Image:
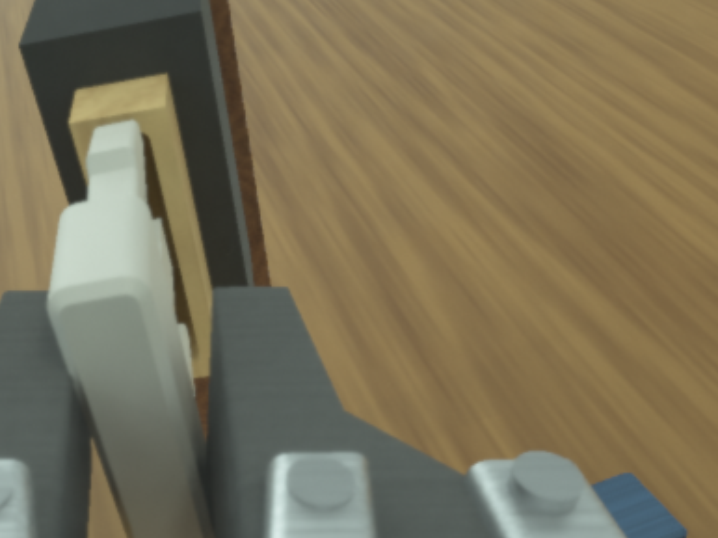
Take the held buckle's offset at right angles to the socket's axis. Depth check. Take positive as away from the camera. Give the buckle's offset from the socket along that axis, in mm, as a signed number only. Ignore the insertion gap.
-4.6

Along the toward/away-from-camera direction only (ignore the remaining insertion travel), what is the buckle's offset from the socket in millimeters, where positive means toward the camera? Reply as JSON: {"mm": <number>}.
{"mm": 4.6}

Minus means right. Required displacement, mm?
-1.2 mm

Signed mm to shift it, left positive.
-1.2 mm

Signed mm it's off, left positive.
1.2 mm

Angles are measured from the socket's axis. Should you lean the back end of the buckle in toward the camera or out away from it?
away

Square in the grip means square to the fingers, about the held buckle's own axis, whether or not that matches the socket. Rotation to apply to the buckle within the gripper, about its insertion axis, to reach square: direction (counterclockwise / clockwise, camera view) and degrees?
clockwise, 11°

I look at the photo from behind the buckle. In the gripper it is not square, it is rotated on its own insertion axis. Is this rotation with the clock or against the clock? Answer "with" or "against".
against

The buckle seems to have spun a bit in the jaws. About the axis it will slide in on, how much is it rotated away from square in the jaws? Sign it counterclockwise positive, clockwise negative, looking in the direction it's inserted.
11°

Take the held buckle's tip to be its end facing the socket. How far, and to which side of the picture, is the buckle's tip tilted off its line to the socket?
2° to the left

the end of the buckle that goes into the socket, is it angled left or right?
left

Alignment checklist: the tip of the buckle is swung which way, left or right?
left
